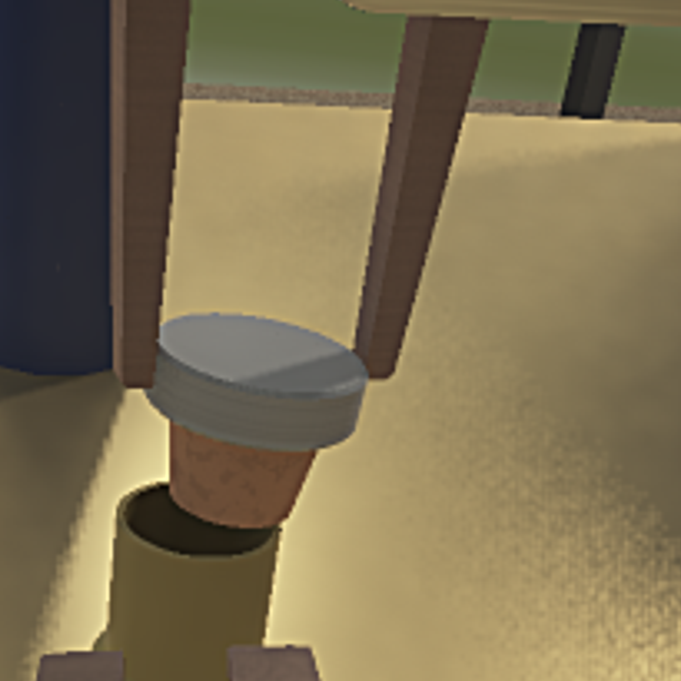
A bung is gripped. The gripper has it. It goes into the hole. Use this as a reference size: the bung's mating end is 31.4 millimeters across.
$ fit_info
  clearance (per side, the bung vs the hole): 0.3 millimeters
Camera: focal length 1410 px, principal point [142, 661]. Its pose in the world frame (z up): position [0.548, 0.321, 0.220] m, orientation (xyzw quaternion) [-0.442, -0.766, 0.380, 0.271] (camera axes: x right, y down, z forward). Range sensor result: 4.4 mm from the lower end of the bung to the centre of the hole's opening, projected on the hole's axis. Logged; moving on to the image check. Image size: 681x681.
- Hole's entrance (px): [198, 518]
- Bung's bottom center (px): [230, 498]
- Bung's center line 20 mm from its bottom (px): [248, 410]
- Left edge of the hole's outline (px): [123, 509]
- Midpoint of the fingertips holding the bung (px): [254, 378]
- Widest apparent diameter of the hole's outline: 151 px
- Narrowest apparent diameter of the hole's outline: 72 px
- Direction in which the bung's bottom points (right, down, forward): [-0.15, 0.84, 0.53]
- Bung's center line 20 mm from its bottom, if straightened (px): [242, 411]
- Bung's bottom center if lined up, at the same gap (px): [200, 500]
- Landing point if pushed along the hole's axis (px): [228, 517]
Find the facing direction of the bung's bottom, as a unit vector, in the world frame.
[0.07, -0.04, -1.00]
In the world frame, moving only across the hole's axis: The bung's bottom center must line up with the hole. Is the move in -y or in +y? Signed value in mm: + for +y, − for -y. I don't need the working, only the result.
-5
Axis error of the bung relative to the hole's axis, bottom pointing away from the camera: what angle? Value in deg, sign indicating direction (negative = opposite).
-3
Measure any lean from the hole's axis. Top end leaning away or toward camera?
away
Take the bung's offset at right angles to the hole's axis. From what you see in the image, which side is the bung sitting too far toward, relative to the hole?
The right
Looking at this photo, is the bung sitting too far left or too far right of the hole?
It's sitting too far right.
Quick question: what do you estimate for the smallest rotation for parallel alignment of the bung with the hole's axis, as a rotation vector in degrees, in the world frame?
[3, 4, 0]
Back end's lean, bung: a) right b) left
a
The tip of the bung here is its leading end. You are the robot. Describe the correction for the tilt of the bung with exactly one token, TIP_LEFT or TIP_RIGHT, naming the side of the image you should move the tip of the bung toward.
TIP_RIGHT
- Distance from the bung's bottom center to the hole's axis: 7 mm
